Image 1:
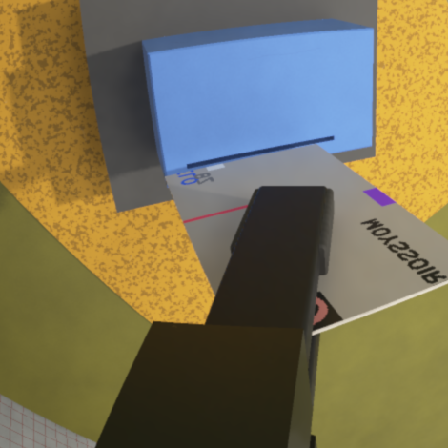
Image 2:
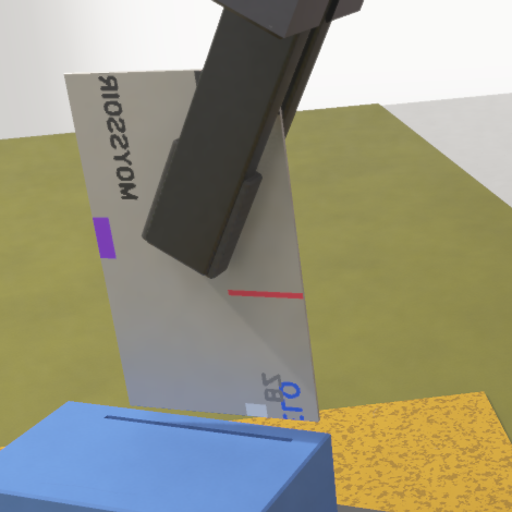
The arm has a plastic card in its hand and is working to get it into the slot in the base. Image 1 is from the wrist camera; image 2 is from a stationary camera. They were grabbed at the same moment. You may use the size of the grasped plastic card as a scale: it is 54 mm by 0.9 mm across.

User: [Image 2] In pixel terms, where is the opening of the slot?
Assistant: [195, 428]

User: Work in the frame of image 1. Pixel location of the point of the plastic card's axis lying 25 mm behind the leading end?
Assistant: [268, 188]

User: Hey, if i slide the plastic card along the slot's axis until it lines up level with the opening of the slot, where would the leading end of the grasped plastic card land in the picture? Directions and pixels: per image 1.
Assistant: [239, 154]

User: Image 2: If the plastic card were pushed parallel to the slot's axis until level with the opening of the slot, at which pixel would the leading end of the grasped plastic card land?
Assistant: [224, 433]

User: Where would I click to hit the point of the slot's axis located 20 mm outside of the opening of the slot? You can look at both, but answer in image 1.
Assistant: [281, 172]

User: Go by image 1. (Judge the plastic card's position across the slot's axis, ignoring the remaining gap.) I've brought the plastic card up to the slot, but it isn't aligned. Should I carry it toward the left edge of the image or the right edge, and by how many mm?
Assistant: The right edge, 8.8 mm

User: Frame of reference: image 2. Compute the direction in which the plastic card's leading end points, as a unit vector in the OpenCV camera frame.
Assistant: [0.08, 0.92, 0.38]

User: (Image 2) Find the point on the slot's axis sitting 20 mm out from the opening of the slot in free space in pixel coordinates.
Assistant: [186, 357]

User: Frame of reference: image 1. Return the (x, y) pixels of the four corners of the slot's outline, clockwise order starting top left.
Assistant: [188, 163], [332, 136], [332, 140], [189, 168]

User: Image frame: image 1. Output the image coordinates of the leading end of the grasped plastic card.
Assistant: [243, 160]

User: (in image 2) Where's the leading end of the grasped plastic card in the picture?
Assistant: [222, 413]

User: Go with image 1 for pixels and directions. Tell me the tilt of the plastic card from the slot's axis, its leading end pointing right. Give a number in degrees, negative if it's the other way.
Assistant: -1.9

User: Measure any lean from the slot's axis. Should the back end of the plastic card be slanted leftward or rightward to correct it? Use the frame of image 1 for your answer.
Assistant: It should be slanted leftward.

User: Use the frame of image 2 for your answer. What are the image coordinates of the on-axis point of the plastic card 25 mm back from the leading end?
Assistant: [207, 322]

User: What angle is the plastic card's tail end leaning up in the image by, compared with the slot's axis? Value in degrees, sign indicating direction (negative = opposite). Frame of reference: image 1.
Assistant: 0.4

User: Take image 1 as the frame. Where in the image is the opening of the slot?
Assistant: [263, 151]

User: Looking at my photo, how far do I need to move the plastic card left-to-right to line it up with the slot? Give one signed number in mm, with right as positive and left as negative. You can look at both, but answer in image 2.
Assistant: -7.1 mm

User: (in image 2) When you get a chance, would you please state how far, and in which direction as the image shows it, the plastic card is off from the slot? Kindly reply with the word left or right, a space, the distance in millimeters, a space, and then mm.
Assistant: right 7.1 mm

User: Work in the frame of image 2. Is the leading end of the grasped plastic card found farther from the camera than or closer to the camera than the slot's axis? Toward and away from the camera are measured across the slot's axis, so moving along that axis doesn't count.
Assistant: Closer

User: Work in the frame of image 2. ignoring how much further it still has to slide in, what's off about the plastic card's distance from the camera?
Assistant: it's too close
